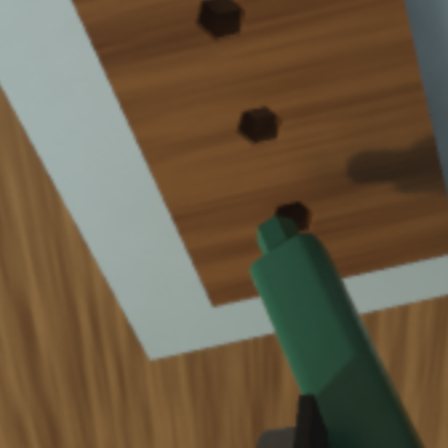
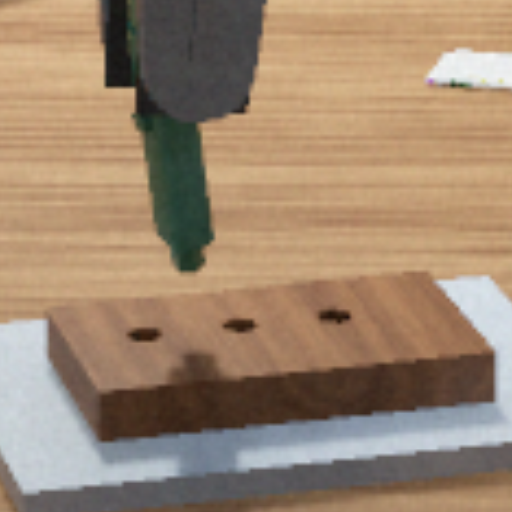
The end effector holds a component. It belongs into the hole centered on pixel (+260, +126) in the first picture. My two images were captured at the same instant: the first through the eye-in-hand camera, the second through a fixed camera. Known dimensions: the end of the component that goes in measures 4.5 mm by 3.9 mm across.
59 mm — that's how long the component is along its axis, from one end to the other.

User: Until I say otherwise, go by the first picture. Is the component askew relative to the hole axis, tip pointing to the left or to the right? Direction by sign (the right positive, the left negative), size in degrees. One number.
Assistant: -16
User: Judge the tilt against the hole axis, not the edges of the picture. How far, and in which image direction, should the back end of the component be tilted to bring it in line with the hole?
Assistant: 16° to the left
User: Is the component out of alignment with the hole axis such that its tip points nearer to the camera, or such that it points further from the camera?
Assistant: Nearer
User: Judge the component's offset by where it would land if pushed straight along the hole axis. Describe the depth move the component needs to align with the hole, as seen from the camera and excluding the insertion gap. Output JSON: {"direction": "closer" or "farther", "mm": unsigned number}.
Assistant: {"direction": "closer", "mm": 6.9}
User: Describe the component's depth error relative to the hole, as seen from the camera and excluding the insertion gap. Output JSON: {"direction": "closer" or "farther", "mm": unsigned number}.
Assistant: {"direction": "farther", "mm": 6.9}
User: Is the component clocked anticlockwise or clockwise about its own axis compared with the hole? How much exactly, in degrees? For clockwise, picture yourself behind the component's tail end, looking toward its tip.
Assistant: Anticlockwise, 14°
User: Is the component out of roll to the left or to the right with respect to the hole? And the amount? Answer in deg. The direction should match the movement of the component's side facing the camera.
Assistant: Left, 14°
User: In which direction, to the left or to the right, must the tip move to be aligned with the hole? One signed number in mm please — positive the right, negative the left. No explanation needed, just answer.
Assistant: -1.1
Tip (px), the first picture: x=274, y=229
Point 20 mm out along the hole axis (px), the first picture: x=263, y=244
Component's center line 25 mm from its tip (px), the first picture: x=356, y=409
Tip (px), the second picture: x=189, y=264
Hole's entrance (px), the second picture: x=239, y=325
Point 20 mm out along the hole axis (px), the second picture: x=239, y=188
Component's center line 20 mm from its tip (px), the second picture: x=172, y=147
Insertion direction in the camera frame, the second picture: [0.03, 0.95, 0.32]
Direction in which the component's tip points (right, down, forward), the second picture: [0.15, 0.81, 0.56]
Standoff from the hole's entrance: 9.3 mm
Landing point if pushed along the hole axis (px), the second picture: x=189, y=328
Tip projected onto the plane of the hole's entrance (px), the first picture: x=272, y=177
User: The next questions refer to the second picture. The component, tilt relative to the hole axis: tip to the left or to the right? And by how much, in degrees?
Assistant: Right, 6°
